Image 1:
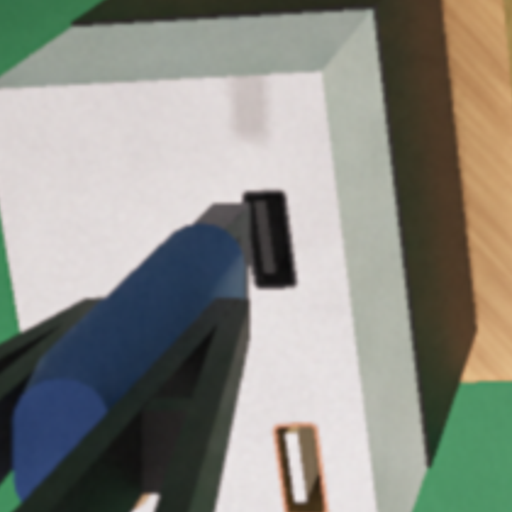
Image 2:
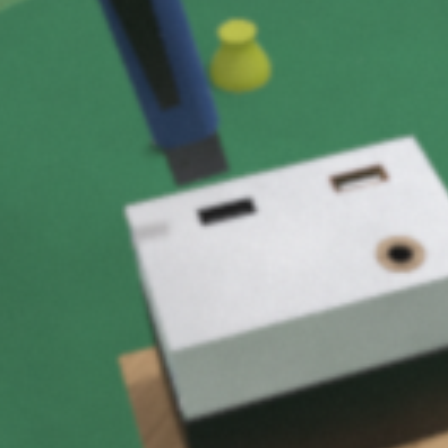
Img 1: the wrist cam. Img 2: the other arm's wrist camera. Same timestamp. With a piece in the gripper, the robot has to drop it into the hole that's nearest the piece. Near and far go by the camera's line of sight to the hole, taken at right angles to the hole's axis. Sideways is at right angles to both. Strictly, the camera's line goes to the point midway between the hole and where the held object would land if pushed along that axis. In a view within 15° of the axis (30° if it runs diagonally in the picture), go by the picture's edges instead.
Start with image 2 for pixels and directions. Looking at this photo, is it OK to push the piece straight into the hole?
No. Swing the piece's rear end 9.6° right and 3.6° toward the camera, pivoting on its leading end. Turn it 4.9° counterclockwise, as seen from its rear end. Move the piece 4.4 mm right and 0.7 mm away from the camera. Then push it straight in.
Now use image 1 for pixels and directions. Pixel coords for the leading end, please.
[231, 253]
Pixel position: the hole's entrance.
[269, 239]
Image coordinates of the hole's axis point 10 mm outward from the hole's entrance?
[243, 277]
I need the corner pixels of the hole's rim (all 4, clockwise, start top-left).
[244, 194], [282, 192], [295, 285], [257, 286]
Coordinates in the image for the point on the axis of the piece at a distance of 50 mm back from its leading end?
[71, 439]
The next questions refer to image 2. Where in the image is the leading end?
[202, 174]
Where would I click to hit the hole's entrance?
[226, 211]
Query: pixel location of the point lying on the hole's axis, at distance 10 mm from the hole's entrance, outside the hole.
[223, 179]
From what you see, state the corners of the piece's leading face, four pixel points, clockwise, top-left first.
[173, 176], [227, 159], [230, 172], [176, 188]
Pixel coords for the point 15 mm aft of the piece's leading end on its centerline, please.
[182, 119]
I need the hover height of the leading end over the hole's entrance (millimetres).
12.9 mm
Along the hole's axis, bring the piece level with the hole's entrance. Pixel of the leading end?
[207, 215]
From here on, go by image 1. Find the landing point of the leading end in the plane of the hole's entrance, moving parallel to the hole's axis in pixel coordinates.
[266, 206]
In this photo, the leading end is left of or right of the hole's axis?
left
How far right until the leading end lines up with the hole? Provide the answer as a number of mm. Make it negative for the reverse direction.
2.8
